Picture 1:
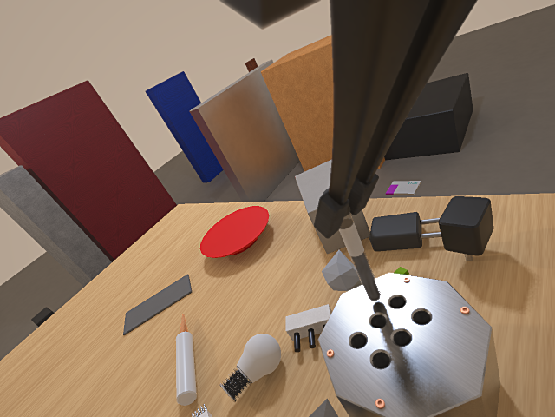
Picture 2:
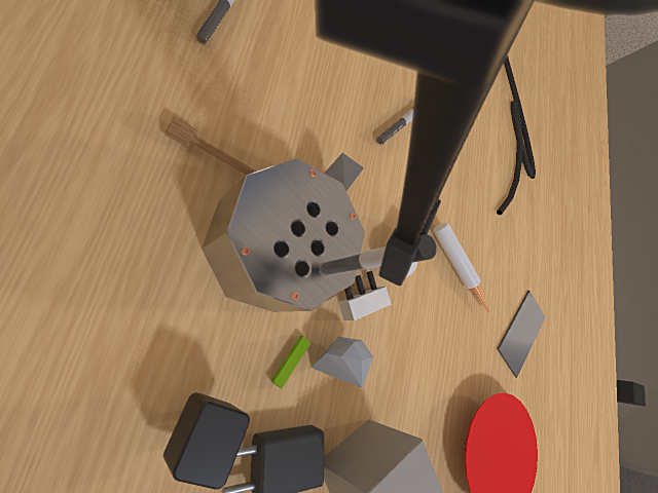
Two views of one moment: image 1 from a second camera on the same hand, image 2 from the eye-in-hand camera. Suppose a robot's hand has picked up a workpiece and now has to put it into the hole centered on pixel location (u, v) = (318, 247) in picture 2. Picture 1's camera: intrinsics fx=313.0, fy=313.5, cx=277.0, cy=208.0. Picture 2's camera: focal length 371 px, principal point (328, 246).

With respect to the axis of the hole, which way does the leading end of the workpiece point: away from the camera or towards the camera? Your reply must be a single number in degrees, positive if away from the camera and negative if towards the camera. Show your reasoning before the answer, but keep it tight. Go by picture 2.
If it were straight, the workpiece would be seen about 32° from end-on
It's seen about 32° from end-on
Its rear end leans 32 - 32 = 0°
Final answer: 0
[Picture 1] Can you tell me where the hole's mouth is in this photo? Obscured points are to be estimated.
(378, 320)
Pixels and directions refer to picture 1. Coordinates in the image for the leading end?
(375, 297)
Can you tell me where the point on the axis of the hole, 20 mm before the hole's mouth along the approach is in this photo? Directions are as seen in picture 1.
(368, 296)
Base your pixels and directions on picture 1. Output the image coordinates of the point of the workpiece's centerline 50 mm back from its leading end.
(349, 234)
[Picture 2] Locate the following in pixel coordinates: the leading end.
(324, 269)
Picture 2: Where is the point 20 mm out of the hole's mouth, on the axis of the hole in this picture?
(338, 241)
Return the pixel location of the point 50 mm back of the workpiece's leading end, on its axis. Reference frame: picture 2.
(382, 256)
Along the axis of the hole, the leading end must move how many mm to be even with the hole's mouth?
3.7 mm
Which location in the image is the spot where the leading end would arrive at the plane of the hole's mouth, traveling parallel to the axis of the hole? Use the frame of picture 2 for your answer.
(321, 269)
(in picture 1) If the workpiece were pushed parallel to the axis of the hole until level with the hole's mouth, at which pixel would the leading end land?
(376, 301)
